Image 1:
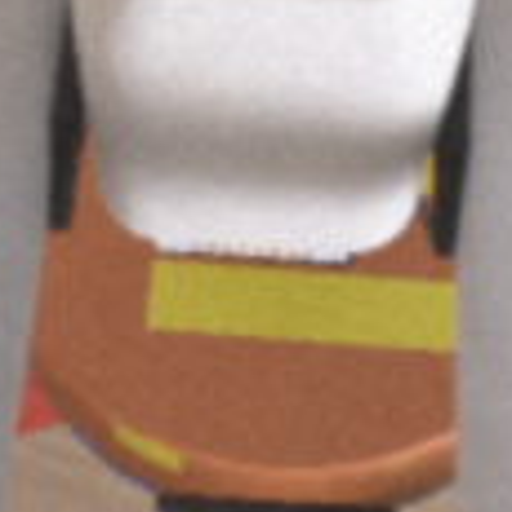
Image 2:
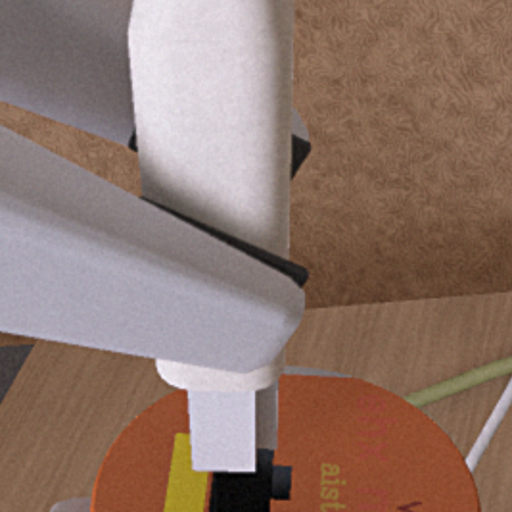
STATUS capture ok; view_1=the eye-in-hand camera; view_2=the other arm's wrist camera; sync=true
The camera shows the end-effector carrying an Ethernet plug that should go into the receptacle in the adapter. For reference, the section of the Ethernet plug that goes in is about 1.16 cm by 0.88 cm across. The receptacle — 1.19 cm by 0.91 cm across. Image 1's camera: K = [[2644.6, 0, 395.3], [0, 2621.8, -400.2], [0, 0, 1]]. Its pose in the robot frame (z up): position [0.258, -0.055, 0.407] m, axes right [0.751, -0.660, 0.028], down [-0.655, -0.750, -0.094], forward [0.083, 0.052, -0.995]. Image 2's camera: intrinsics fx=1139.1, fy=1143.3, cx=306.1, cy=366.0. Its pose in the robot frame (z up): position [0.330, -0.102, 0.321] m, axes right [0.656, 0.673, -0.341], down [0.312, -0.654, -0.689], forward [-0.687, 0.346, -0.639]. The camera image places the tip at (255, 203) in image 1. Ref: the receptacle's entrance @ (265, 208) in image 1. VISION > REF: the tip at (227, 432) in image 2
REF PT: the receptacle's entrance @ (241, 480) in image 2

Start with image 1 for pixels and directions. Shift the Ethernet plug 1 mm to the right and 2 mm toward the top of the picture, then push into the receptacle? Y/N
Yes. It's already straight, so go ahead.
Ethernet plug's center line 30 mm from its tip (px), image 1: (265, 62)
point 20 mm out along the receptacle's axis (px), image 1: (265, 118)
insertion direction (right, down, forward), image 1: [-0.04, 0.47, 0.88]
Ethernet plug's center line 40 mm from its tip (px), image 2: (218, 114)
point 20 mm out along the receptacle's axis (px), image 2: (243, 349)
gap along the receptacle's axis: 7 mm
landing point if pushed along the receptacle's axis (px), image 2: (227, 476)
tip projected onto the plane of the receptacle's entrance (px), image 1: (255, 233)
